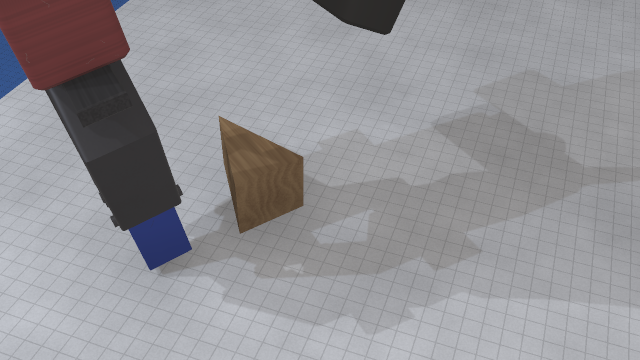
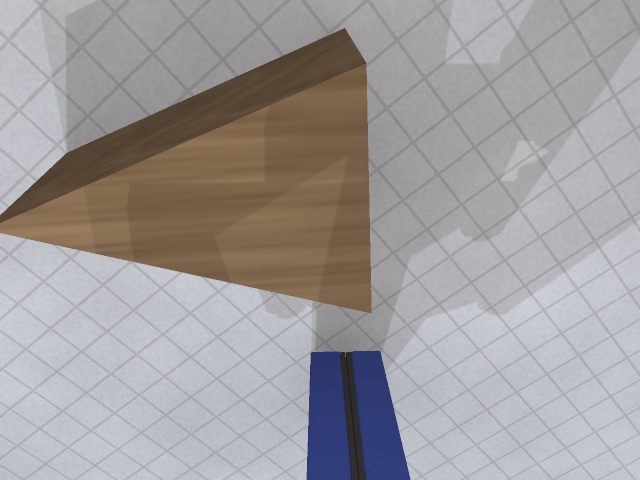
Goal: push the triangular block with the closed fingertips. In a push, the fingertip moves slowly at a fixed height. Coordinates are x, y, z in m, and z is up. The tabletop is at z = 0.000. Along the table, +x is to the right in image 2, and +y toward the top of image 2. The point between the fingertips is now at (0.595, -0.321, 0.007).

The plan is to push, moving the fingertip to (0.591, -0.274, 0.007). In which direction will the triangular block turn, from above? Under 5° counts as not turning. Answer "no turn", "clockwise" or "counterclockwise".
counterclockwise
